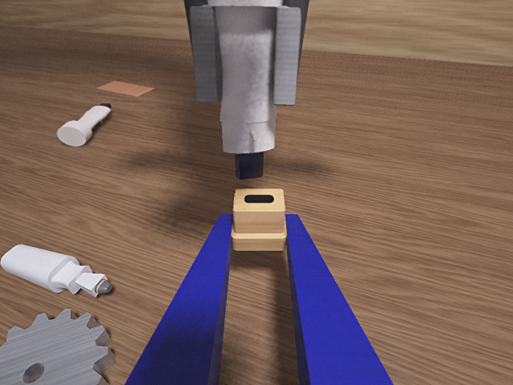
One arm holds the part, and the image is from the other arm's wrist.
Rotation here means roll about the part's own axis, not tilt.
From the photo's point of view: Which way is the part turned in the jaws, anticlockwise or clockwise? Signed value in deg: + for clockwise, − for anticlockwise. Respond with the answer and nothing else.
-21
